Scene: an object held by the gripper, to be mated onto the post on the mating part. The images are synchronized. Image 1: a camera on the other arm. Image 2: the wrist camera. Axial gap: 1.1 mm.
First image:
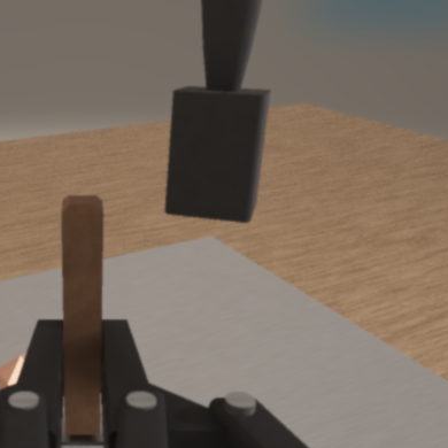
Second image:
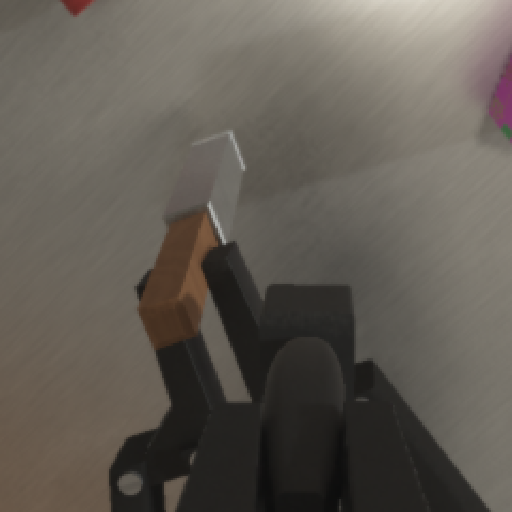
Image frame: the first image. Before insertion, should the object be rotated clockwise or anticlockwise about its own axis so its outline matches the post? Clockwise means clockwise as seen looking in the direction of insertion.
Anticlockwise
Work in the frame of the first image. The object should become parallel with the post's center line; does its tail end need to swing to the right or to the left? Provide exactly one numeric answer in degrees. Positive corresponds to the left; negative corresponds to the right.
1
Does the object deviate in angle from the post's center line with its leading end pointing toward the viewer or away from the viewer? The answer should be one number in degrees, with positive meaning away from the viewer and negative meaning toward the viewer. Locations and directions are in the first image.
-7
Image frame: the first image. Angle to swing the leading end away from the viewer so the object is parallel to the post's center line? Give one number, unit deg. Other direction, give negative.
7
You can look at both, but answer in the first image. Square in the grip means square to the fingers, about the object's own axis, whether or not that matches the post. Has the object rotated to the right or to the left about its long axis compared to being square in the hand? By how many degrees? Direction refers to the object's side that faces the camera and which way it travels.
0°
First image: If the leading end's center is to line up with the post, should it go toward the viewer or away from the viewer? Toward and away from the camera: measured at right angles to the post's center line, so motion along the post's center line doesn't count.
Away
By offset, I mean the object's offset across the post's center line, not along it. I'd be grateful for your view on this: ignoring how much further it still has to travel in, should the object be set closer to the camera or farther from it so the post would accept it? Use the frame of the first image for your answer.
farther
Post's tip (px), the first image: (82, 199)
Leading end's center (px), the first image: (211, 209)
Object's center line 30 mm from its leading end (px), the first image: (229, 26)
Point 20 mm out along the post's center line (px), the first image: (82, 91)
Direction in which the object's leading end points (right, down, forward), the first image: [-0.02, 0.94, 0.34]
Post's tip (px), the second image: (166, 325)
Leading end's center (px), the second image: (308, 325)
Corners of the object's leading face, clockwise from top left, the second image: (265, 283), (352, 284), (351, 366), (266, 366)
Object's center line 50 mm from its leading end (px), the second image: (304, 425)
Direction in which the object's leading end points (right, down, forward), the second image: [-0.02, -0.25, 0.97]
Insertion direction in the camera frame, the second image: [-0.03, -0.36, 0.93]
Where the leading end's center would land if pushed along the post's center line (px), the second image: (308, 323)
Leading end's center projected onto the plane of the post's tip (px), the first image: (211, 214)
